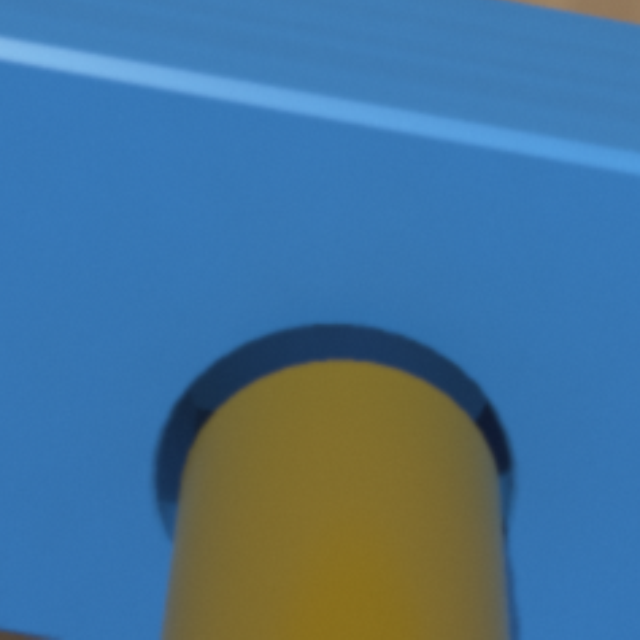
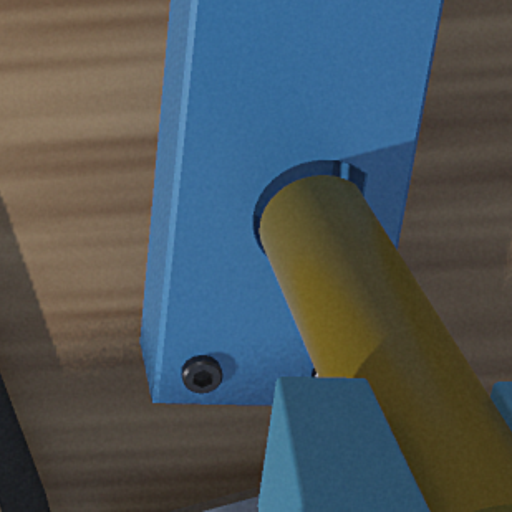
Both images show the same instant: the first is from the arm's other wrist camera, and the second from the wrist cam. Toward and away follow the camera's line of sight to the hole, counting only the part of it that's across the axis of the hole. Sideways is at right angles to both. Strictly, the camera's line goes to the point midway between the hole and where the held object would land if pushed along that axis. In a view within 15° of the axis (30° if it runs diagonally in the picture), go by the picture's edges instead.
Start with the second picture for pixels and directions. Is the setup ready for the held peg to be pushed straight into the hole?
Yes. It's lined up and straight, so push it straight in.
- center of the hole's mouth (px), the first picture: (334, 487)
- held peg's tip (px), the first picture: (340, 502)
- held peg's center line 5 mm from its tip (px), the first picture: (337, 580)
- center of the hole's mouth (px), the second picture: (318, 217)
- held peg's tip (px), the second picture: (316, 225)
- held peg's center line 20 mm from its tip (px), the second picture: (371, 329)
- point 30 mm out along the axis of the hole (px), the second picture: (406, 384)
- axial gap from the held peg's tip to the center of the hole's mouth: 2.1 mm
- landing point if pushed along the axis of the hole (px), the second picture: (312, 216)
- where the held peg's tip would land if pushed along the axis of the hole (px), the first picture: (341, 471)
